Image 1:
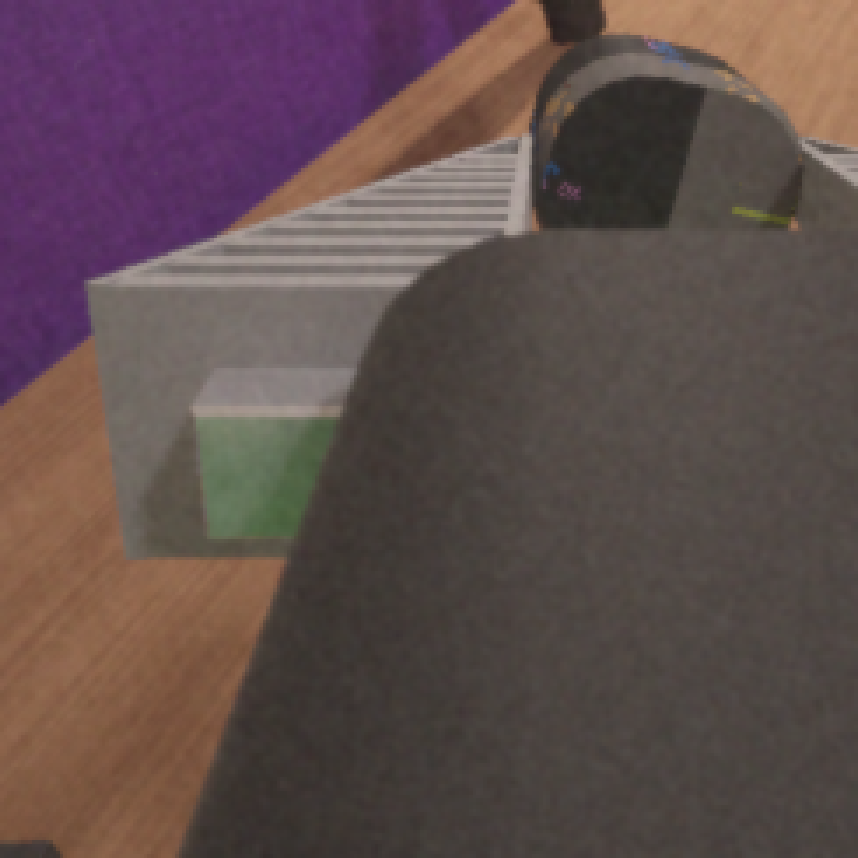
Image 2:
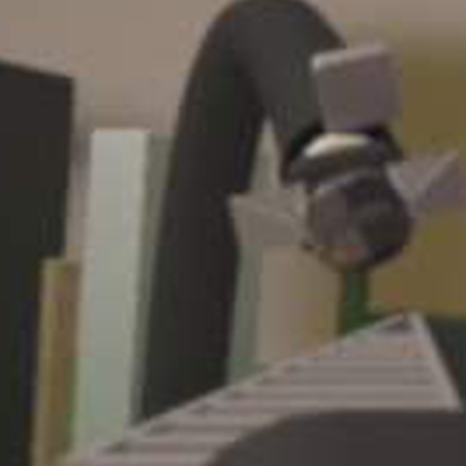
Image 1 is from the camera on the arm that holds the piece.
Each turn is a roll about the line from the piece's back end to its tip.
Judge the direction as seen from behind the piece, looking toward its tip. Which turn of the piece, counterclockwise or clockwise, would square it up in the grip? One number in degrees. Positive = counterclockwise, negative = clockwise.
14

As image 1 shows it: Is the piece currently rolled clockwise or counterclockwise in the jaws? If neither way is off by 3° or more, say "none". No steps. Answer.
Clockwise

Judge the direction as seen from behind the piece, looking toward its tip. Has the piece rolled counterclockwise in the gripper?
No

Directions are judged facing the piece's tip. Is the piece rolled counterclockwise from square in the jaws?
Yes

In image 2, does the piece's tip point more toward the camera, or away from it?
Toward
